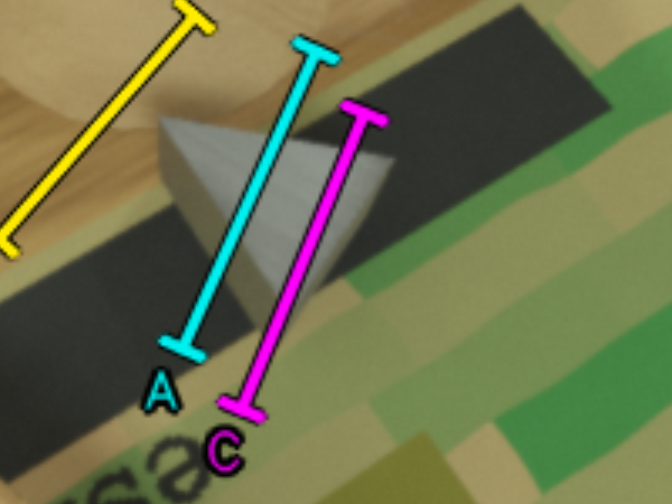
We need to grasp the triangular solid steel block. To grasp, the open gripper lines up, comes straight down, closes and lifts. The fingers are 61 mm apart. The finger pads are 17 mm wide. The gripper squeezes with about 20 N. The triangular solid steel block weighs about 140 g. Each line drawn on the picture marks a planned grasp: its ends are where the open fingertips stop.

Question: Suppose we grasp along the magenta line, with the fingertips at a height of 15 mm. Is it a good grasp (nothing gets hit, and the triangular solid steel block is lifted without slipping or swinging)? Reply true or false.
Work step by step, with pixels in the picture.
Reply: Open fingertips: [241, 409] and [364, 113]
Way in: clear.
The fingers overlap it by 12 mm from their tips.
Width at the pads: 32 mm
Once gripped, the pads press on it head-on.
Weight: about 140 g
Center of mass: [271, 221], 9 mm horizontally from the middle of where it's gripped
The pads can hold that.
Answer: true
